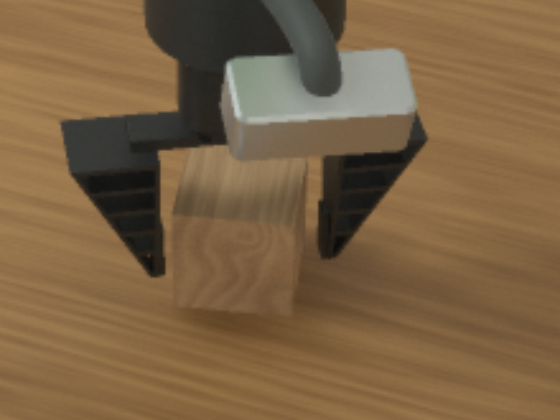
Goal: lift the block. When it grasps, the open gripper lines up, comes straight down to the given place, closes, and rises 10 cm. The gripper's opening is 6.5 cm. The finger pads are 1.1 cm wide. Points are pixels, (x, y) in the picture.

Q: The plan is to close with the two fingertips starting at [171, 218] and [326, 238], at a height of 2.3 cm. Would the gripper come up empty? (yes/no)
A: no
